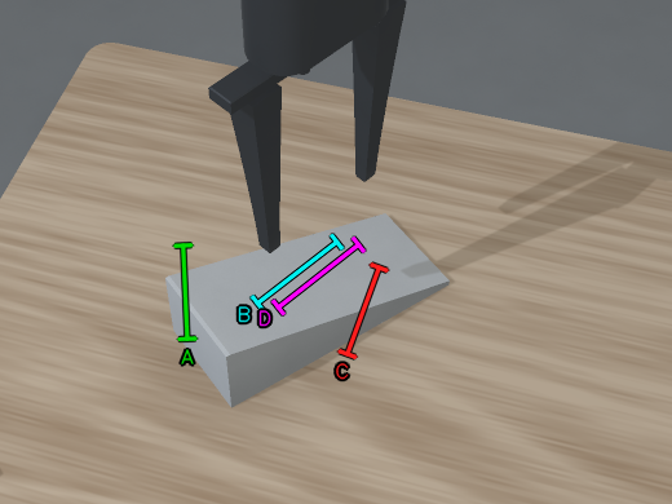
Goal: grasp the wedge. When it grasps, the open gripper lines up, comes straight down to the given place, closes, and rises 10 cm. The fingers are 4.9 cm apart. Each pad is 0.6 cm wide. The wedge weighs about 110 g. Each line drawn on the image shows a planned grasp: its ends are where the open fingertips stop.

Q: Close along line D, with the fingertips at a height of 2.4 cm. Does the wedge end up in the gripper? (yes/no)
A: no
